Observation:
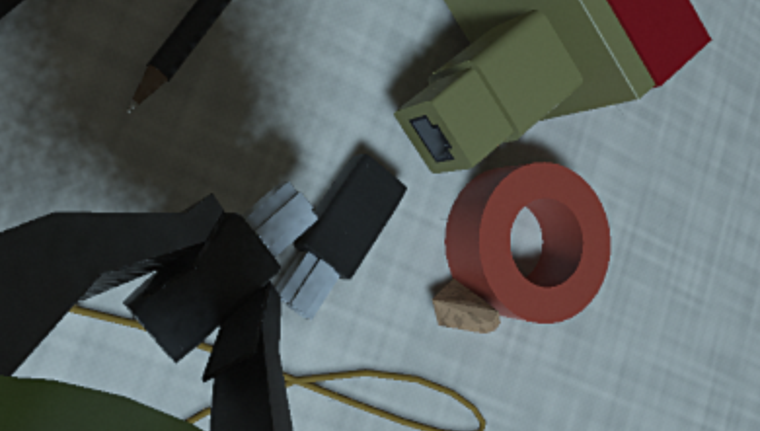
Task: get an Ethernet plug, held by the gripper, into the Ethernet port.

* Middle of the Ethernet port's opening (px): [431, 139]
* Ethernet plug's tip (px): [299, 200]
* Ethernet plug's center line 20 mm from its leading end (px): [238, 253]
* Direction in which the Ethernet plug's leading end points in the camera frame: [0.72, -0.62, 0.32]
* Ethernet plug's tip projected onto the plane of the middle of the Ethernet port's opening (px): [417, 107]
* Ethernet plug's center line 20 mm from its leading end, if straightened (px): [234, 250]
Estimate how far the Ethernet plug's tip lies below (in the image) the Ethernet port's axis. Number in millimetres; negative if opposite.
-8.8
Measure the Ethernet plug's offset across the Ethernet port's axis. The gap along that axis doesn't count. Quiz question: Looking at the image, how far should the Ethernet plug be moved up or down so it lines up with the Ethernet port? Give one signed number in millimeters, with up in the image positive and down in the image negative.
-8.8 mm
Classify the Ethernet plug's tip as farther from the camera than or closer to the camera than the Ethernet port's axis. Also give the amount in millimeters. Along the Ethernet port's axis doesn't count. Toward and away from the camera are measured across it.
4.8 mm closer
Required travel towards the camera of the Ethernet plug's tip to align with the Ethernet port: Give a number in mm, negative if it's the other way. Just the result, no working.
-4.8
